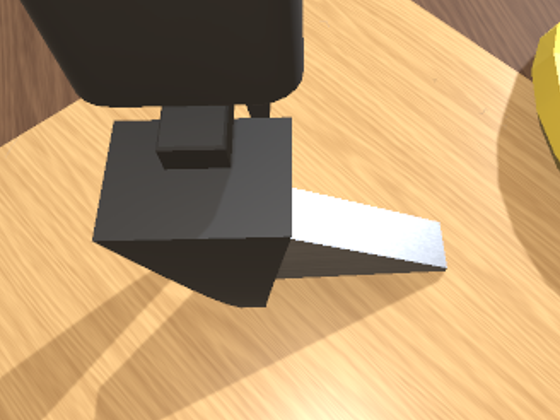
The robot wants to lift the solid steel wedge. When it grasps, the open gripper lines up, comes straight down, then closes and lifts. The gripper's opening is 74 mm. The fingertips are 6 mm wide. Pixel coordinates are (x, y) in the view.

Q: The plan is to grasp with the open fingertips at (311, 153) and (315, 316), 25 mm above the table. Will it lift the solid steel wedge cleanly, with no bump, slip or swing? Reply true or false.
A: true
